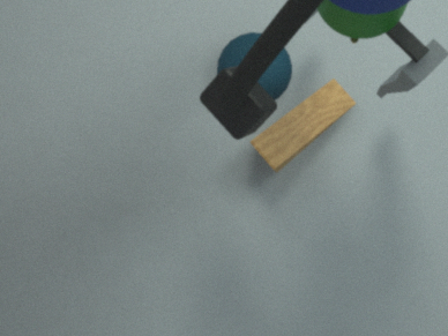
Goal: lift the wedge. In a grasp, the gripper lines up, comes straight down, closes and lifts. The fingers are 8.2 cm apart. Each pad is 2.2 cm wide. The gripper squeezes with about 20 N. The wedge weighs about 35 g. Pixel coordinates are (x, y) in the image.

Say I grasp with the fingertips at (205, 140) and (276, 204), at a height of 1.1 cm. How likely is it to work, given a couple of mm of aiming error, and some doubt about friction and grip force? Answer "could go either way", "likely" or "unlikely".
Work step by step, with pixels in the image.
Way in: clear.
Between the pads: nothing. They close 0.8 cm to the side of it.
Answer: unlikely
